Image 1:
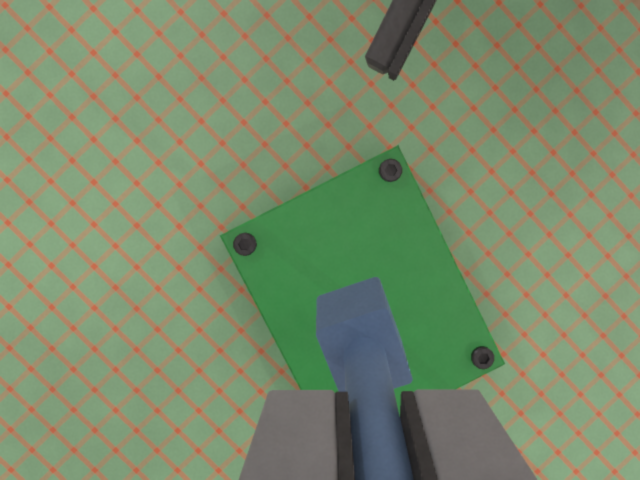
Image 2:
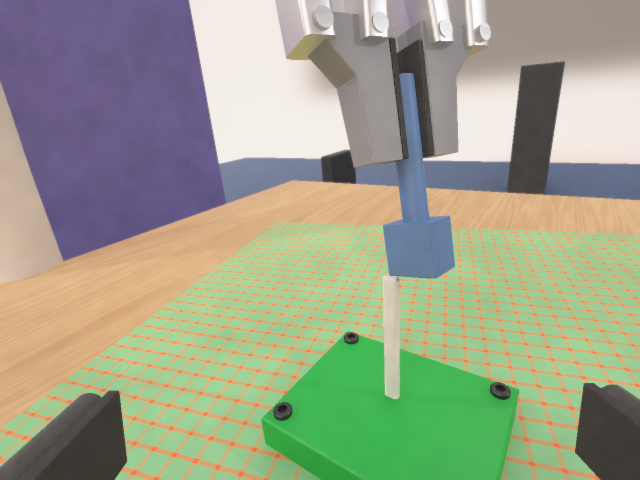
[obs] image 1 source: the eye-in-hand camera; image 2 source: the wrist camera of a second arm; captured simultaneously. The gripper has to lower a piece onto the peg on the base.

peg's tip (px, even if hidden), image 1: [382, 353]
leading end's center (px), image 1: [359, 319]
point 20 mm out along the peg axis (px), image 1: [399, 384]
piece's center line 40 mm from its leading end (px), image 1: [378, 451]
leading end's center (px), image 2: [422, 271]
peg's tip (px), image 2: [391, 276]
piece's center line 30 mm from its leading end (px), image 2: [410, 168]
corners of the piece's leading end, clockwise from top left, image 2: [387, 275], [410, 264], [456, 266], [436, 279]
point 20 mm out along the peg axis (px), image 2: [390, 214]
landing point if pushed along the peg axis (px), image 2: [421, 281]
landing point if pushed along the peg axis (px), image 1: [357, 316]

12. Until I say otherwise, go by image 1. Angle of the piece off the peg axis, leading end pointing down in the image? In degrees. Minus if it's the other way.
-13

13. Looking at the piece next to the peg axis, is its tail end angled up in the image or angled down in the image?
down

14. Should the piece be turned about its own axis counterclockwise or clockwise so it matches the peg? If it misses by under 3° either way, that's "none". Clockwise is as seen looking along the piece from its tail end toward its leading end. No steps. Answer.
counterclockwise

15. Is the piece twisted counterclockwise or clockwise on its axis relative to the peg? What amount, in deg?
clockwise, 7°

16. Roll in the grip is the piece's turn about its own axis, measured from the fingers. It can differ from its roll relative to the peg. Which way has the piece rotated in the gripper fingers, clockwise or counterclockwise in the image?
Counterclockwise

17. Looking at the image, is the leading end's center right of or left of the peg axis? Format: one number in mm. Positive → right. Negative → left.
-5.2

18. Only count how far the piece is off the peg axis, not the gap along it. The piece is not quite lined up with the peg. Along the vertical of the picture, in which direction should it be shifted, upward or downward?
Downward

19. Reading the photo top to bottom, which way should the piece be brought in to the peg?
Toward the bottom

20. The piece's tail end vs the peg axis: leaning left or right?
left
